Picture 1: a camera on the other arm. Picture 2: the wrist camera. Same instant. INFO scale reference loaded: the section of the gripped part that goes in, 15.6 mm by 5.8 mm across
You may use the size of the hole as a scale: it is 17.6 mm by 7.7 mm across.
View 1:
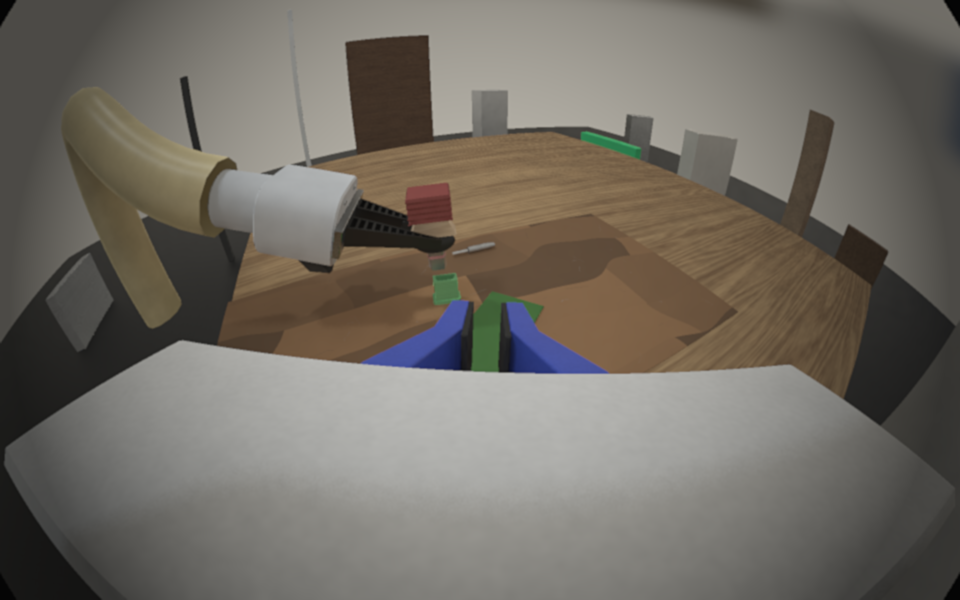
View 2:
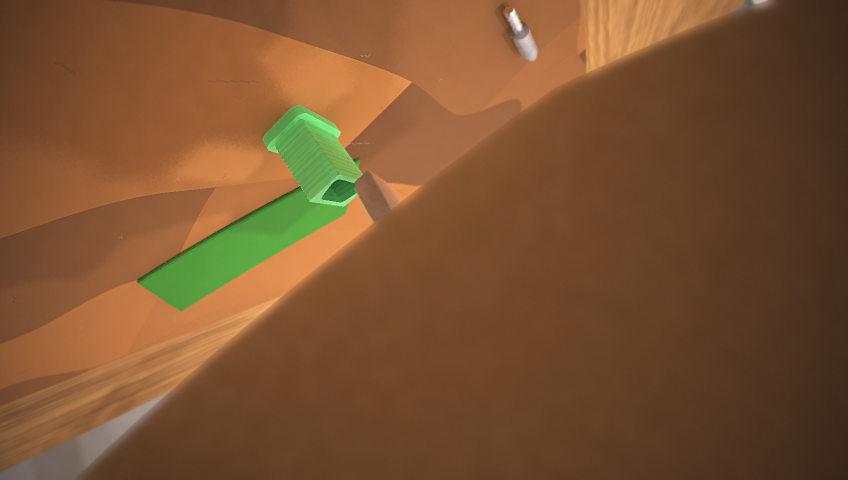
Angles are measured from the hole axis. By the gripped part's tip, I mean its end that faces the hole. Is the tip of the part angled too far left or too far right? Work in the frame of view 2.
Too far right
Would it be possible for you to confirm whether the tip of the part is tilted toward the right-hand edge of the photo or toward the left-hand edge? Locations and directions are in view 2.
It is tilted toward the right-hand edge.
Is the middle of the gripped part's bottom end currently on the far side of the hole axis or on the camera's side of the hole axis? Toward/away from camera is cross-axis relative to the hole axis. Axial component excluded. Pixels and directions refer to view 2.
Camera's side
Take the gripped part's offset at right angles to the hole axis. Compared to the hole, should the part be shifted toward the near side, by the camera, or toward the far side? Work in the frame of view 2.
Toward the far side, 6.6 mm.
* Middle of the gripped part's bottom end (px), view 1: (438, 268)
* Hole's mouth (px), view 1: (444, 277)
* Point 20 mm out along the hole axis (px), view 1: (443, 257)
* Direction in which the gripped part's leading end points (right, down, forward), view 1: [0.05, 0.74, 0.67]
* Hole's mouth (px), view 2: (341, 192)
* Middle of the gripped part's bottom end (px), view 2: (369, 182)
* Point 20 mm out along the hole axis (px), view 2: (384, 252)
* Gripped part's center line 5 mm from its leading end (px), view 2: (378, 198)
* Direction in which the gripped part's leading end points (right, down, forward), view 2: [-0.51, -0.85, 0.16]
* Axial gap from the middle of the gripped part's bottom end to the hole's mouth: 4.5 mm
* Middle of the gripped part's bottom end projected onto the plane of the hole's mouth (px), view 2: (359, 168)
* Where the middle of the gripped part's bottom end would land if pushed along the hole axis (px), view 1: (438, 272)
